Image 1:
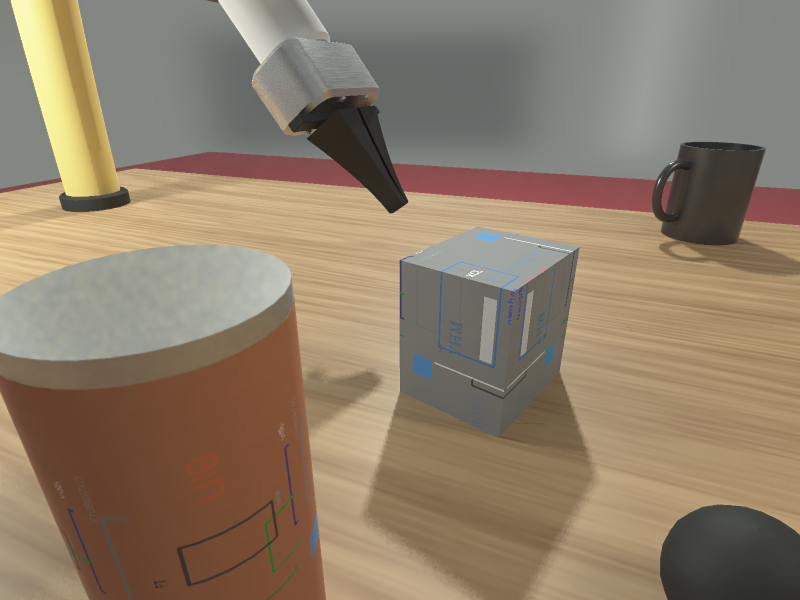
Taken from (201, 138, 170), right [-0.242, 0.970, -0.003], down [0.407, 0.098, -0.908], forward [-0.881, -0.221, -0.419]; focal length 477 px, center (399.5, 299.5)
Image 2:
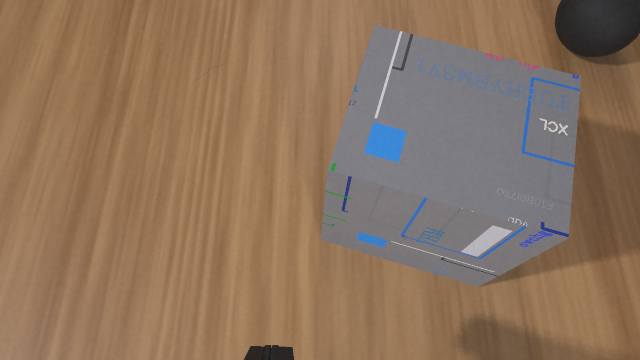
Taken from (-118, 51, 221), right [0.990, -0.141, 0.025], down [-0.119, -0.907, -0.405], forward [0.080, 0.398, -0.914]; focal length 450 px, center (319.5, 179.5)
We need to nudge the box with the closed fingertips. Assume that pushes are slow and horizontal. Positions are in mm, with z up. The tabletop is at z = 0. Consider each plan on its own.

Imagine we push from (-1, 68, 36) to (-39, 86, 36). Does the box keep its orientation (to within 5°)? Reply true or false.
false

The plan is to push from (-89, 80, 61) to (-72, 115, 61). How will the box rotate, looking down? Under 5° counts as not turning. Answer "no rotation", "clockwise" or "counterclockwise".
clockwise

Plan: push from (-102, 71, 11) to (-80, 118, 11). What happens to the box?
It slides, and turns clockwise by about 10° (seen from above).

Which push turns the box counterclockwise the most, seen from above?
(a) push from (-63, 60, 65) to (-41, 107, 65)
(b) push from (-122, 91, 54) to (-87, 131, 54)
(a)
